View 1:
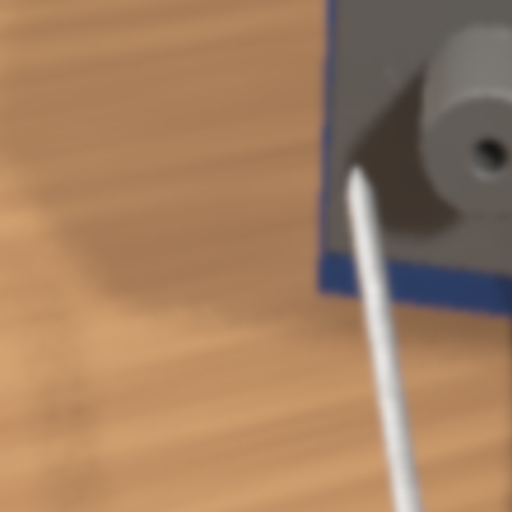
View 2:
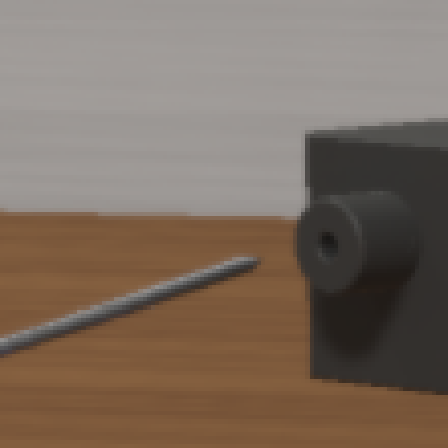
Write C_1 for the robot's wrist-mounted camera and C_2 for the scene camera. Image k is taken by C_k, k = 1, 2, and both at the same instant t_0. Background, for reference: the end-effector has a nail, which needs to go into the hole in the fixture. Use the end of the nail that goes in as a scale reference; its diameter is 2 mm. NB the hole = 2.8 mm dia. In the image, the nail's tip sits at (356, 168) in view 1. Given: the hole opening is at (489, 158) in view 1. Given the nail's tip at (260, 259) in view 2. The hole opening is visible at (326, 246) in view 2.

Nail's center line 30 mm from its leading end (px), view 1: (400, 462)
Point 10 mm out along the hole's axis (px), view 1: (485, 236)
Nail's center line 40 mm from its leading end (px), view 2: (38, 336)
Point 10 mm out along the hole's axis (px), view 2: (260, 253)
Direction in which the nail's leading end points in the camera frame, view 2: [0.66, -0.11, 0.74]
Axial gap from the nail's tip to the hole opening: 0.2 mm
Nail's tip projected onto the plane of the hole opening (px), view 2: (262, 259)
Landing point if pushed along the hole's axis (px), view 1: (356, 167)

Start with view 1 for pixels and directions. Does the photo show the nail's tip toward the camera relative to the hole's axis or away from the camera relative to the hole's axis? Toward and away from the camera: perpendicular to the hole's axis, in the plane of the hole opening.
Away

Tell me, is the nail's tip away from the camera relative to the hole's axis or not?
Yes

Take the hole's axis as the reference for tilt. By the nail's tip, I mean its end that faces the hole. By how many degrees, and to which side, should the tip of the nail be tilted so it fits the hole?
10° to the right

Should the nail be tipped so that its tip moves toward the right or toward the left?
Its tip should move toward the right.

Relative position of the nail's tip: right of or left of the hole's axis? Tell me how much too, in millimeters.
Left, 10.2 mm

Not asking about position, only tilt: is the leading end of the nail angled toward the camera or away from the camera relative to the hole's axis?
Toward
